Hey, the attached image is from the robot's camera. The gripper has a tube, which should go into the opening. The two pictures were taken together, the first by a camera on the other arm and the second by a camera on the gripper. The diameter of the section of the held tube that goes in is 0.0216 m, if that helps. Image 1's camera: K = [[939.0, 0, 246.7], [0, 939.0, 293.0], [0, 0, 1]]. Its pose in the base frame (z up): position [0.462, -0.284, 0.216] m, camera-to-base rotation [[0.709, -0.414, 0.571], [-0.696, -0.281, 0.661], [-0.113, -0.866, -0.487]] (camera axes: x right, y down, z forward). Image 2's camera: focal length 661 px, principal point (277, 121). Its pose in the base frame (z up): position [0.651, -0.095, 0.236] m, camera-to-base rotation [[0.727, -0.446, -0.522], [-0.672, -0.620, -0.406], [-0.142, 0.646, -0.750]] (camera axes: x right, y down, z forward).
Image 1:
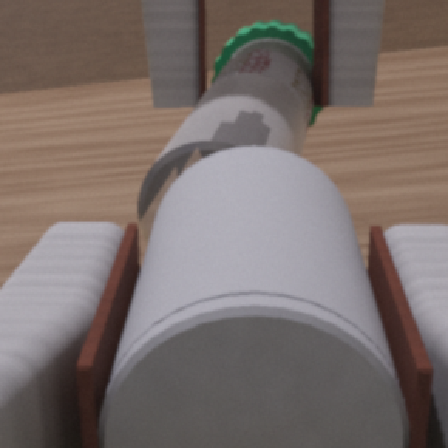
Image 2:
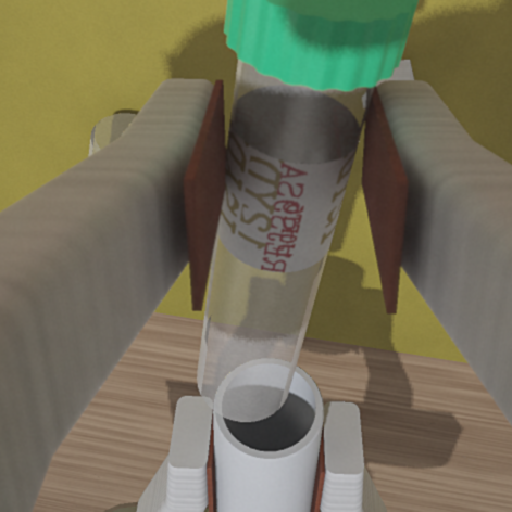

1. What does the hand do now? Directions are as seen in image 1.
Tilt the tube's rear end 6° left, pivoting on its tip. Move the tube 6.2 mm right. Then guide it straight in.
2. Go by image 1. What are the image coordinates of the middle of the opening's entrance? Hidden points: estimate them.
(253, 243)
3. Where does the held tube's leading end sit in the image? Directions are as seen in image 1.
(210, 216)
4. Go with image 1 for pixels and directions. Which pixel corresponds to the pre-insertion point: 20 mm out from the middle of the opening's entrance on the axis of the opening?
(253, 196)
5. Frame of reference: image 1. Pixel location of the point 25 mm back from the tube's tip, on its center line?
(232, 166)
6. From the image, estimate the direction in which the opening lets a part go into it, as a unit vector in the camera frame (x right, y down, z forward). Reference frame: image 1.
[-0.01, 0.41, -0.91]
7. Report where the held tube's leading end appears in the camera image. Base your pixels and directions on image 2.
(243, 379)
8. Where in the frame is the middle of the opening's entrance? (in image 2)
(268, 405)
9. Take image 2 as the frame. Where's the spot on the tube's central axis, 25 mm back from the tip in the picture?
(257, 310)
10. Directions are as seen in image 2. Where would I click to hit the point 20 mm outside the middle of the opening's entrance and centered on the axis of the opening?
(271, 354)
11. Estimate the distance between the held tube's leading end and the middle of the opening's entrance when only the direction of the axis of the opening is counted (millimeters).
10.4 mm
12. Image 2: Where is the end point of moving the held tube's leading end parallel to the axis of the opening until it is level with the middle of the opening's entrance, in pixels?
(243, 404)
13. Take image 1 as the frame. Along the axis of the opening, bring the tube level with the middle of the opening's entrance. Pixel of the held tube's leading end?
(206, 242)
